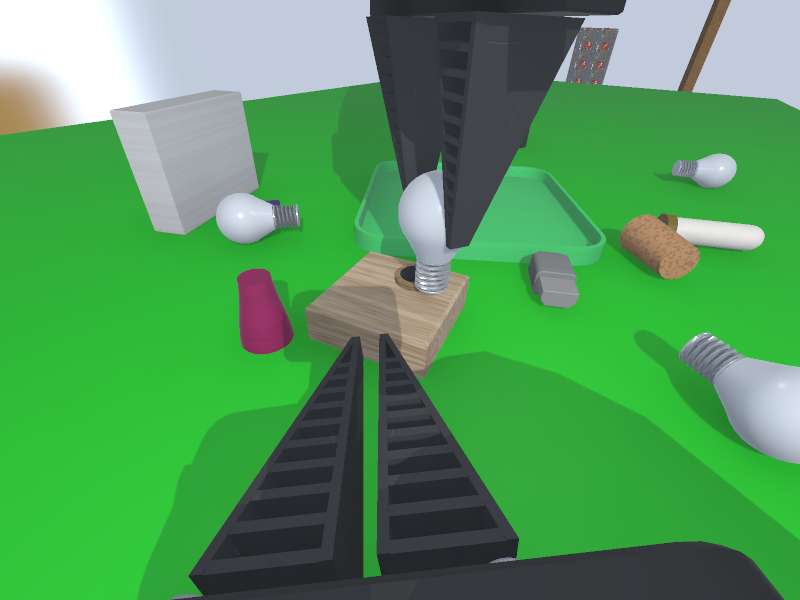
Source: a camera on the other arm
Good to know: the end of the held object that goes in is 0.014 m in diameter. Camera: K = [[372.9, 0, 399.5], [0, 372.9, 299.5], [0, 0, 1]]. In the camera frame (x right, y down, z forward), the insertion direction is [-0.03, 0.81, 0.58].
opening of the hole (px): (416, 274)
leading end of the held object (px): (431, 285)
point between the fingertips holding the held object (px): (435, 227)
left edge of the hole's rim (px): (400, 272)
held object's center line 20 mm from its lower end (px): (435, 240)
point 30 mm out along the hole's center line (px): (420, 208)
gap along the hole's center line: 2.4 mm
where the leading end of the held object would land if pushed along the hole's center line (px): (430, 290)
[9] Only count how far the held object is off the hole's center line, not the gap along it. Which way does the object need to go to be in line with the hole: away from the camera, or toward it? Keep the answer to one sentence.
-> It needs to go away from the camera.
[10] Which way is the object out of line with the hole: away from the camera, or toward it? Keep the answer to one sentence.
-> It is out of line toward the camera.
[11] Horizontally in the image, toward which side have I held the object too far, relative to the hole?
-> The right.
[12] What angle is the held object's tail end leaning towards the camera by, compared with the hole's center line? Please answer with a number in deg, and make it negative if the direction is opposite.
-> 0
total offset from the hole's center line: 13.5 mm
